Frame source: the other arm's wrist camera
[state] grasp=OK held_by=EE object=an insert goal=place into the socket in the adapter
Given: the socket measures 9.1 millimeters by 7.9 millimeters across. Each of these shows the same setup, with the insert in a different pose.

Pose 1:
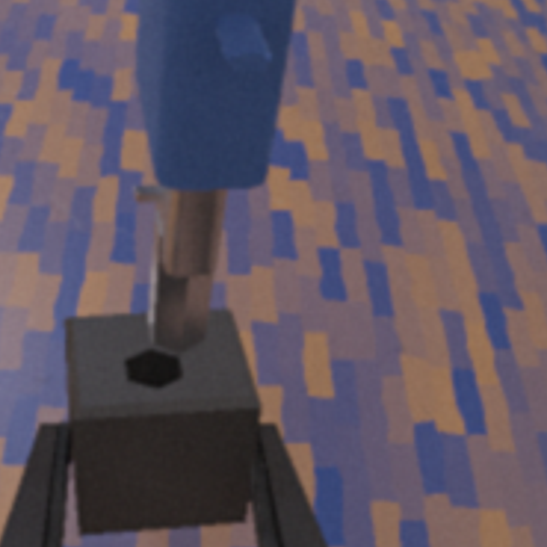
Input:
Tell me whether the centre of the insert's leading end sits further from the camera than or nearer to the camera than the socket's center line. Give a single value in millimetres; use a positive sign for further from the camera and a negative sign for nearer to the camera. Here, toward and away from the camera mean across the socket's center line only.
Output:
-2.9
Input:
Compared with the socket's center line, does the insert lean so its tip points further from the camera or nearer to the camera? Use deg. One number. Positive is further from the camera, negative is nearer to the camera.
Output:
12
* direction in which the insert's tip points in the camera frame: [-0.04, 0.59, 0.81]

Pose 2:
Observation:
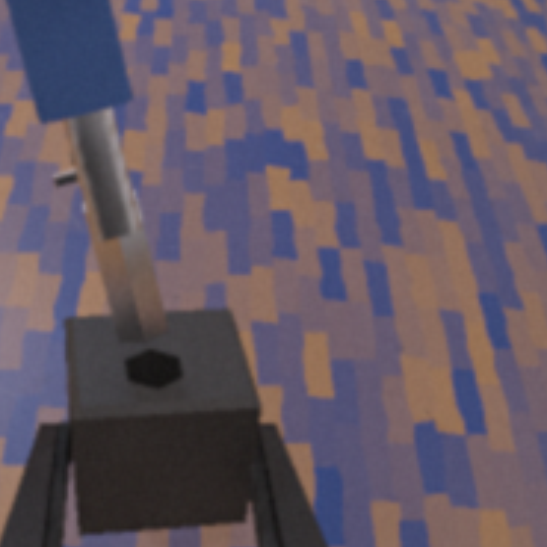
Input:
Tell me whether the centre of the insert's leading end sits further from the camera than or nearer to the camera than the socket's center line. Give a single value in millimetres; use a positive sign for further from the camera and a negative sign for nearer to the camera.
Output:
3.0
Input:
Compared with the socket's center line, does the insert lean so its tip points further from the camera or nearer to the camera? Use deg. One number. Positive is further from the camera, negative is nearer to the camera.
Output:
-10
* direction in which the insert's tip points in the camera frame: [0.22, 0.83, 0.52]

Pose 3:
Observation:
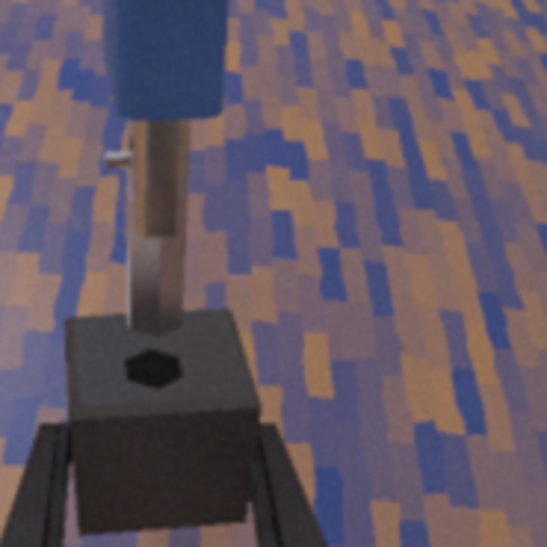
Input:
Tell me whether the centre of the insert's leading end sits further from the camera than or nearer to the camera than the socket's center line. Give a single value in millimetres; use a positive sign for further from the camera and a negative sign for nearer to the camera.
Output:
-0.2
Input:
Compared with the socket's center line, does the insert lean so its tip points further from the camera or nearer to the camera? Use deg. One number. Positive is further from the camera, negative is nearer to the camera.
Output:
0
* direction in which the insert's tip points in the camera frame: [-0.01, 0.75, 0.67]

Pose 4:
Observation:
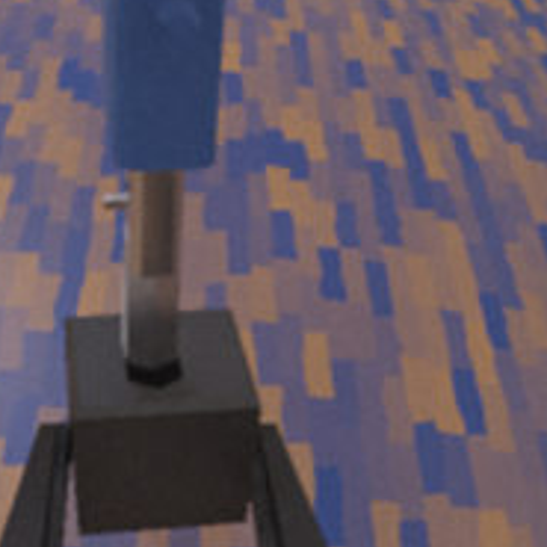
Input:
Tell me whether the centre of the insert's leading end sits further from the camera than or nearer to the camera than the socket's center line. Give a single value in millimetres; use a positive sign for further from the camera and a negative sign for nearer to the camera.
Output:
1.2
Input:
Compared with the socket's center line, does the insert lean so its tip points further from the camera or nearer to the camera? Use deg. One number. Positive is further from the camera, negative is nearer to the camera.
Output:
0
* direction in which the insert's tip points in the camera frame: [-0.02, 0.74, 0.67]

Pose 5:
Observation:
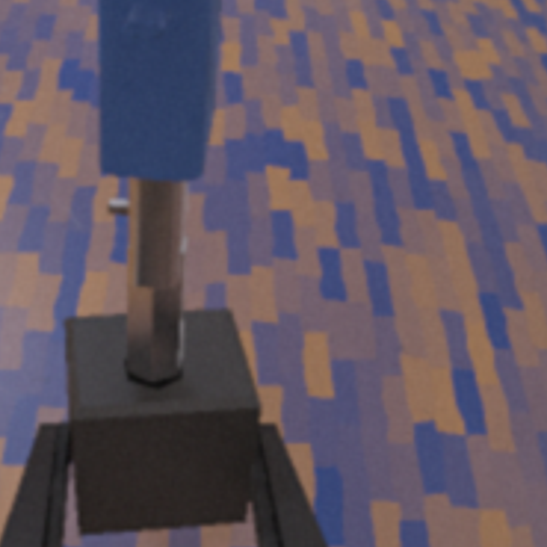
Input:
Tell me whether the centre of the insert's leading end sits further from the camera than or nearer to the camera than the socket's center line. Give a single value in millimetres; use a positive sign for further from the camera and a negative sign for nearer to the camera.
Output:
-1.3
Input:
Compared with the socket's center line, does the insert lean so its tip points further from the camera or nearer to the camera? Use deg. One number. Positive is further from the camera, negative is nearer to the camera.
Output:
-1
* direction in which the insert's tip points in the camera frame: [-0.02, 0.75, 0.66]
